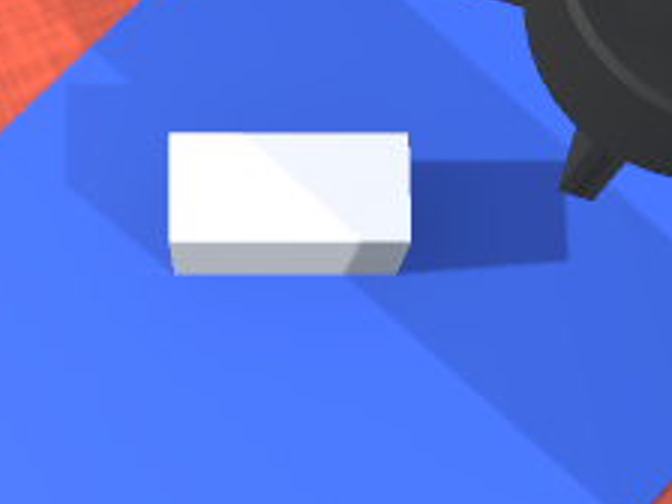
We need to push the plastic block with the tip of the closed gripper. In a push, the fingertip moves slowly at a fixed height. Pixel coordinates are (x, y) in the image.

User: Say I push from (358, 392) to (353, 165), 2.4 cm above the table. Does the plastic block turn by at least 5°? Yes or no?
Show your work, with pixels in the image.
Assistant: In the image, it goes mostly up.
The center of mass is at (287, 206).
The push's line passes right of the center of mass.
Pushing up, right of the center of mass, turns it counterclockwise.
Answer: Yes
